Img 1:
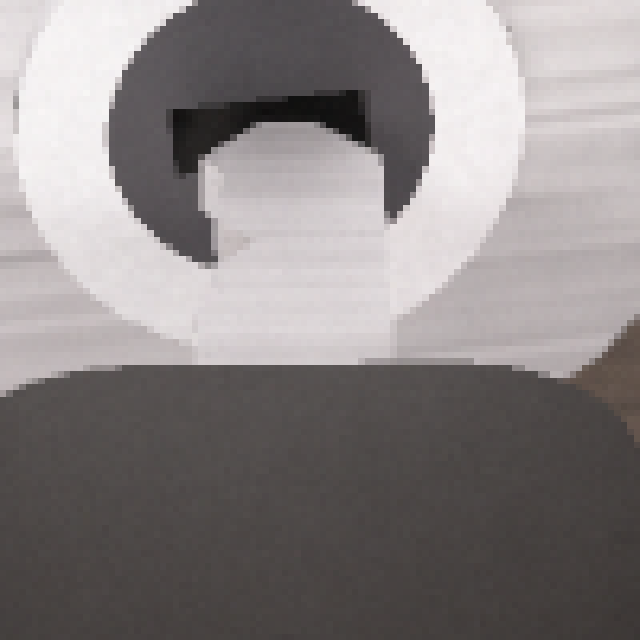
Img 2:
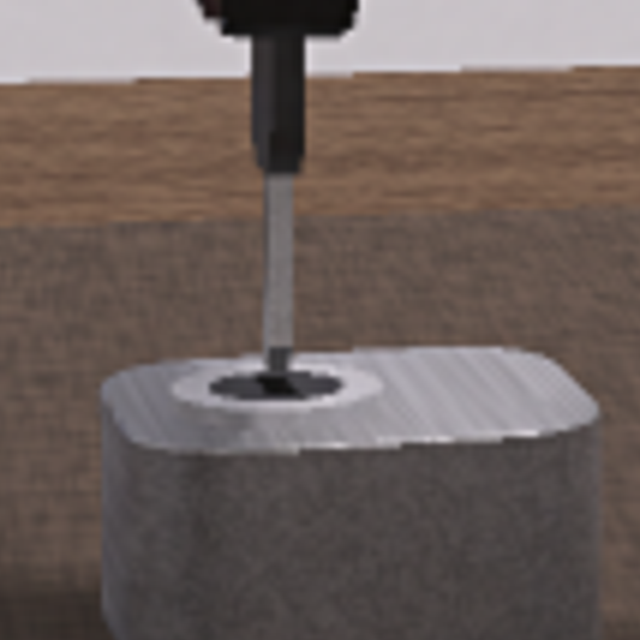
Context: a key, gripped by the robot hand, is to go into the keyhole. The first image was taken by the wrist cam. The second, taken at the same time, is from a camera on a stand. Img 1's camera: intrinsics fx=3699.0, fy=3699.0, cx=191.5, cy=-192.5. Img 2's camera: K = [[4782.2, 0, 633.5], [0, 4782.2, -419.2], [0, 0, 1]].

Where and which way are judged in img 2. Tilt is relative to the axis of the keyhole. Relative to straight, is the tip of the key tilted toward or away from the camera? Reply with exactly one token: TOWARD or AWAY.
TOWARD
